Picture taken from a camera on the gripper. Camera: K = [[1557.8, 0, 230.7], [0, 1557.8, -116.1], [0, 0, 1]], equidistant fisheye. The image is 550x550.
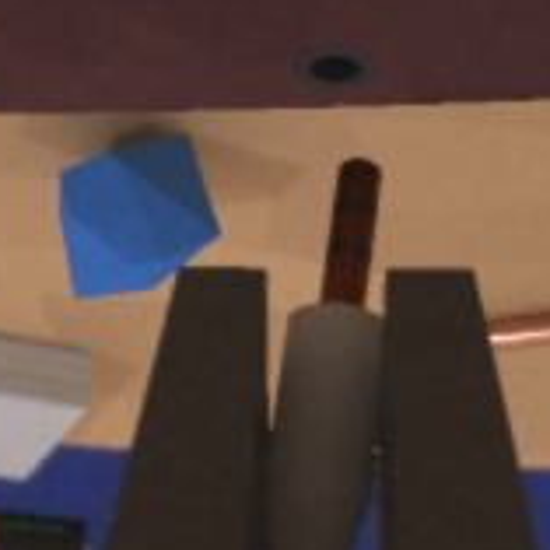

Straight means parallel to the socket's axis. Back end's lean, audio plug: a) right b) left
b
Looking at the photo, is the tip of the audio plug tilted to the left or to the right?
To the right.
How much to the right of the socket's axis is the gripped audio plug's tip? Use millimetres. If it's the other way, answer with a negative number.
2.0
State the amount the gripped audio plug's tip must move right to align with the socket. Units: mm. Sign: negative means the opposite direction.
-2.0
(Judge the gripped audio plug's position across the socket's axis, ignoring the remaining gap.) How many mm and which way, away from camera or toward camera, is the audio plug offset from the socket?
3.3 mm away from the camera.
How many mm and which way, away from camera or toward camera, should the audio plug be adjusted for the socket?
3.3 mm toward the camera.
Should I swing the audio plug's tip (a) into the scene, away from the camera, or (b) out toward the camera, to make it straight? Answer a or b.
b
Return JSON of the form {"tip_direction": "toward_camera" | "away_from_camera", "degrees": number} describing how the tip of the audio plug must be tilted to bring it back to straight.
{"tip_direction": "toward_camera", "degrees": 3}
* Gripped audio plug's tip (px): (360, 165)
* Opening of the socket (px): (335, 68)
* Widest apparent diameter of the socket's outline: 51 px
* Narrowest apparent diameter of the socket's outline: 26 px
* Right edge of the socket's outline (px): (360, 68)
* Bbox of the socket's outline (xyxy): [310, 55, 360, 81]
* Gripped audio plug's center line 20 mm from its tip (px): (329, 399)
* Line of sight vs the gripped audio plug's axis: 59 degrees
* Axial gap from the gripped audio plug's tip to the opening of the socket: 6.9 mm
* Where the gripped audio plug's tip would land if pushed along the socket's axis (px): (360, 90)
